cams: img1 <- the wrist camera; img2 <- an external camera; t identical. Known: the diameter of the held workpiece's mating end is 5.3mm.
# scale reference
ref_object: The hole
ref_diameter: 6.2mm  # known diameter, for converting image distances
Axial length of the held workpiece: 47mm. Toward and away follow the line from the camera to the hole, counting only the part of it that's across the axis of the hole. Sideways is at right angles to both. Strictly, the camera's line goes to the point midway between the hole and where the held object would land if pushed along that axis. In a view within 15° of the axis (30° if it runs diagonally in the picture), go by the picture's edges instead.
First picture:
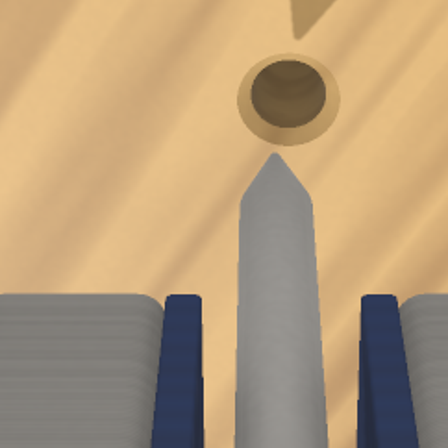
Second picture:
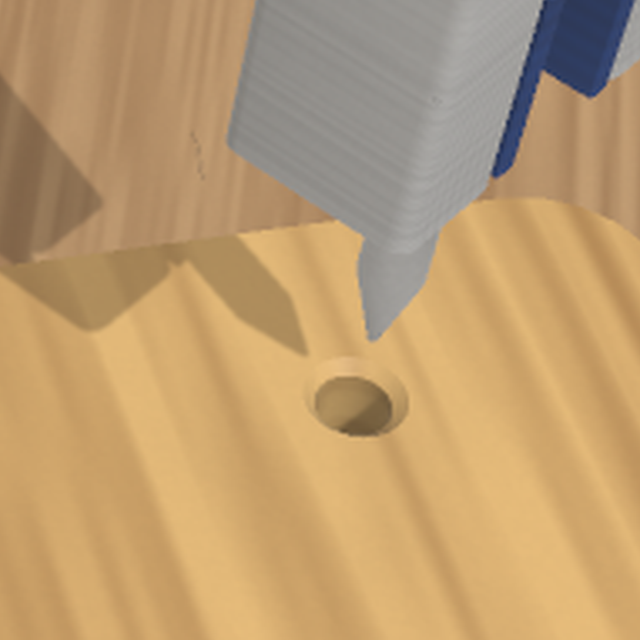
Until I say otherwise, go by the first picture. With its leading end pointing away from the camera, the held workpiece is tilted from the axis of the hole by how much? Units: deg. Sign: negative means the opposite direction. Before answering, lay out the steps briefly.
If it were straight, the held workpiece would be seen about 28° from end-on
It's seen about 28° from end-on
Its back end leans 28 - 28 = 0°
So: 0
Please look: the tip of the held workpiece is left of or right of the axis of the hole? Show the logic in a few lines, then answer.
Leading end at [275, 157], hole at [288, 100]
Gap along the axis ≈ 8.8 mm
Pushed straight in, it lands at [274, 106]
Its miss has a component of 14.9 px left
Scale that way ≈ 12.2 px/mm
Offset = 14.9 / 12.2 = 1.2 mm
So: Left
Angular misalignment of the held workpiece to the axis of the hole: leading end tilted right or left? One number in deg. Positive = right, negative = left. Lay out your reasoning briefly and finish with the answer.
Leading end at [275, 157]
30 mm back along its center line: [280, 396]
If it were straight, that would be at [279, 396]
The difference has a component of 0.5 px right
At about 16.99 px/mm, that's 0.5 / 16.99 = 0.0 mm
Its back end leans asin(0.0 / 30) = 0° that way
So: 0
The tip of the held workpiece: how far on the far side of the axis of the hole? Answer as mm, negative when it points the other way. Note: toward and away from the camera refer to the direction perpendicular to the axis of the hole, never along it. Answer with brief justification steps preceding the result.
The first picture: leading end at [275, 157], hole at [288, 100]
The second picture: leading end at [372, 338], hole at [355, 396]
Let g be the gap along the axis, d the offset away from the first picture's camera, and s the offset to the right in the first picture
s ≈ -1.2 mm
In the first picture it looks 4.3 mm out along the axis: 0.44 g + 0.9 d + 0.01 s = 4.3
In the second picture it looks 4.8 mm out along the axis: 0.66 g - 0.3 d + 0.69 s = 4.8
Solving: g = 8.8 mm, d = 0.5 mm
So: 0.5
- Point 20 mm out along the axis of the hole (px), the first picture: [293, 224]
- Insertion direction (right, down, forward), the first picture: [0.00, -0.40, 0.92]
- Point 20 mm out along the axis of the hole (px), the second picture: [402, 231]
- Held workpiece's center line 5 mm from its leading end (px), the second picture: [384, 296]
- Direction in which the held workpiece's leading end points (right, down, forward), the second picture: [0.02, 0.65, 0.76]
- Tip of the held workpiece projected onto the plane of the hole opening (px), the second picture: [352, 408]
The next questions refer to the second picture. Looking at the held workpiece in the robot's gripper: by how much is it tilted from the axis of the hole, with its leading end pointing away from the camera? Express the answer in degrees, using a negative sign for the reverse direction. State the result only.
0
